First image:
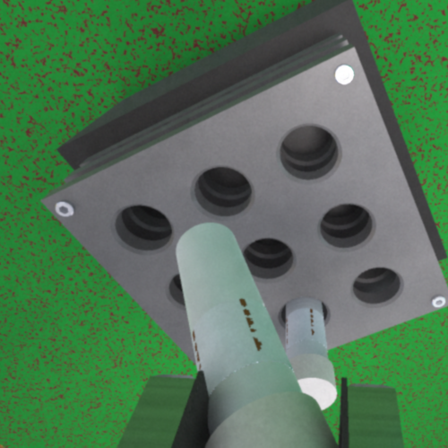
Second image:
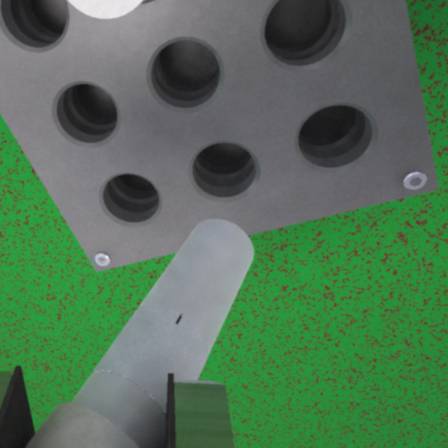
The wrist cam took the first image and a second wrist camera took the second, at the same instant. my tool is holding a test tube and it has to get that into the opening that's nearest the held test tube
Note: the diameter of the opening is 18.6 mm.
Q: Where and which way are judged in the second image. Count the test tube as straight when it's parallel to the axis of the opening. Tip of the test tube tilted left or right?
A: Right
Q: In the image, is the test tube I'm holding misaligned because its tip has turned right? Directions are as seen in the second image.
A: Yes
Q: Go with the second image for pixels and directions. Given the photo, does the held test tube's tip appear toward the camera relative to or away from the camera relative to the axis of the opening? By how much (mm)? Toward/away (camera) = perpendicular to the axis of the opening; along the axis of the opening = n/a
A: 2 mm away
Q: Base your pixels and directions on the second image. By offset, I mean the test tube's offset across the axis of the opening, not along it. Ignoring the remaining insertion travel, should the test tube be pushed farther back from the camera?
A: No.
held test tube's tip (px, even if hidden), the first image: x=206, y=246
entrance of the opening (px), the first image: x=222, y=194
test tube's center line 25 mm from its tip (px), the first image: x=227, y=314
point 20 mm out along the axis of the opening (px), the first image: x=213, y=229
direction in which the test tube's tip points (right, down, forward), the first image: [-0.39, -0.41, 0.82]
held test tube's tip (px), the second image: x=223, y=243
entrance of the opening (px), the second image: x=223, y=172
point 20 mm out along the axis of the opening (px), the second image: x=224, y=210
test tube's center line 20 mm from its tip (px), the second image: x=189, y=301
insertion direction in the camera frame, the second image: [0.18, -0.47, 0.86]
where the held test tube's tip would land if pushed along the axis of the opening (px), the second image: x=222, y=178
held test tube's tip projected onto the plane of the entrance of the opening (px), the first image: x=222, y=188
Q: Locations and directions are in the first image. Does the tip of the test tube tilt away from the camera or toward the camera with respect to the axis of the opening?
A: away
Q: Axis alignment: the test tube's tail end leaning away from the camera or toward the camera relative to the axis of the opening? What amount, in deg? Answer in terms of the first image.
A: 8 degrees toward
